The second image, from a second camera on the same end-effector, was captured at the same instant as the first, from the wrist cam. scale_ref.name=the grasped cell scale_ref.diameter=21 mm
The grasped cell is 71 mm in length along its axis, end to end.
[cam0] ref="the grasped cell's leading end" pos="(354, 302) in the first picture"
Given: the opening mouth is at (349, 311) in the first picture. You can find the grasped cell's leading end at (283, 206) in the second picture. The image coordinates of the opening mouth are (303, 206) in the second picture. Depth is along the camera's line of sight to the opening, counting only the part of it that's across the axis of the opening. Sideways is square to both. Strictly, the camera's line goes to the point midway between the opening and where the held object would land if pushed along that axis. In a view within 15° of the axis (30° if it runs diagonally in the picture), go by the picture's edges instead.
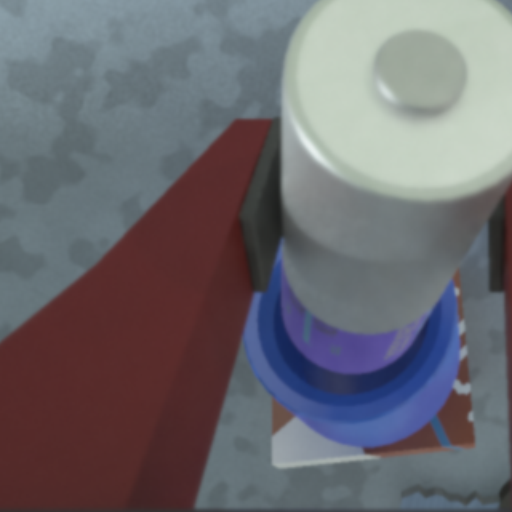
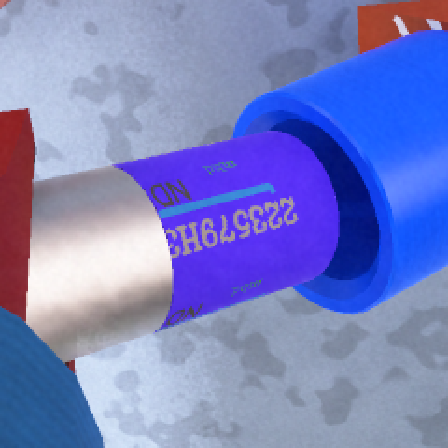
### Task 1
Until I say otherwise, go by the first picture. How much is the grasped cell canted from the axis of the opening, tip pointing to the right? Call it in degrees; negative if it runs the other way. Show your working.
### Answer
Tip at (354, 302)
50 mm back along its center line: (391, 173)
If it were straight, that would be at (291, 167)
The difference has a component of 86.3 px to the right
At about 10.3 px/mm, that's 86.3 / 10.3 = 8.4 mm
Its rear end leans asin(8.4 / 50) = 10° that way, so its tip points to the left
Final answer: -10
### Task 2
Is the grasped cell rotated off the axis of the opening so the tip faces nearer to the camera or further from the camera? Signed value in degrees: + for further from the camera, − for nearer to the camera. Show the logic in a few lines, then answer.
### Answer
Tip at (354, 302)
50 mm back along its center line: (391, 173)
If it were straight, that would be at (291, 167)
The difference has a component of 44.1 px nearer to the camera
At about 9.26 px/mm, that's 44.1 / 9.26 = 4.8 mm
Its rear end leans asin(4.8 / 50) = 6° that way, so its tip points further from the camera
Final answer: +6
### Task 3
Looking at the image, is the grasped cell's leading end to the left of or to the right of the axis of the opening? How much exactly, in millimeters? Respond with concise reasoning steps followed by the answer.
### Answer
Tip at (354, 302), opening at (349, 311)
Gap along the axis ≈ 2.9 mm
Pushed straight in, it lands at (356, 307)
Its miss has a component of 7.9 px to the right
Scale that way ≈ 6.77 px/mm
Offset = 7.9 / 6.77 = 1.2 mm
Final answer: Right, 1.2 mm
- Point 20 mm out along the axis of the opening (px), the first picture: (330, 272)
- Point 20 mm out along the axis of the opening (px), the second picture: (184, 264)
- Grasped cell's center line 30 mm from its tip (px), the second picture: (93, 259)
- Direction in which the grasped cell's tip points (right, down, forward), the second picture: [0.86, -0.21, 0.46]
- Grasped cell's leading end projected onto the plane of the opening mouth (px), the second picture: (300, 198)
